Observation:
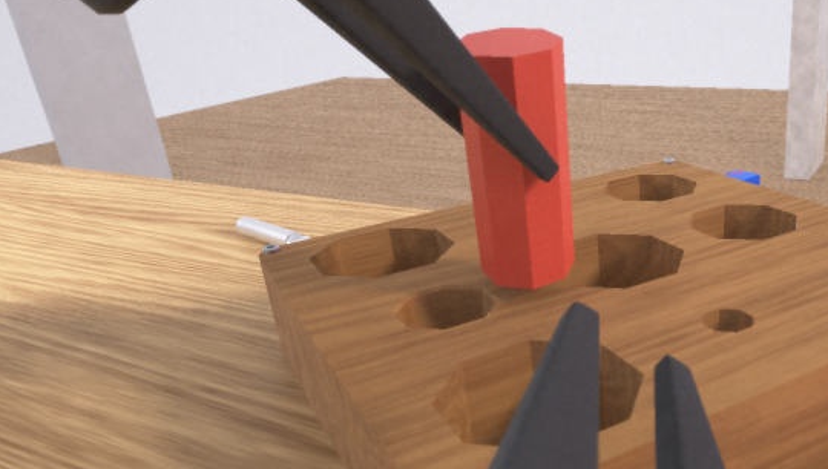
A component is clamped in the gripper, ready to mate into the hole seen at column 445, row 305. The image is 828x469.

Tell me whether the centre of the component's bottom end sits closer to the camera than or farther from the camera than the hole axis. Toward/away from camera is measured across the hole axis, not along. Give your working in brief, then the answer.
Bottom at [528, 264], hole at [445, 305]
Gap along the axis ≈ 7.6 mm
Pushed straight in, it lands at [530, 285]
Its miss has a component of 10.0 px farther from the camera
Scale that way ≈ 1.23 px/mm
Offset = 10.0 / 1.23 = 8.1 mm
=> Farther
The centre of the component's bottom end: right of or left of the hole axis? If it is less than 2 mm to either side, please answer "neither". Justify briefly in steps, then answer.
Bottom at [528, 264], hole at [445, 305]
Gap along the axis ≈ 7.6 mm
Pushed straight in, it lands at [530, 285]
Its miss has a component of 86.8 px right
Scale that way ≈ 3.1 px/mm
Offset = 86.8 / 3.1 = 28.0 mm
=> Right
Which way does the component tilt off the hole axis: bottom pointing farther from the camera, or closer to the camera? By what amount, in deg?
9° farther
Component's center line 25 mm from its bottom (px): [522, 195]
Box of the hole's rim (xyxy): [396, 286, 494, 327]
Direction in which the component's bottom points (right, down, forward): [0.03, 0.83, 0.56]
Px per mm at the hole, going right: 3.2
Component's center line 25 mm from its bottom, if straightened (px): [521, 191]
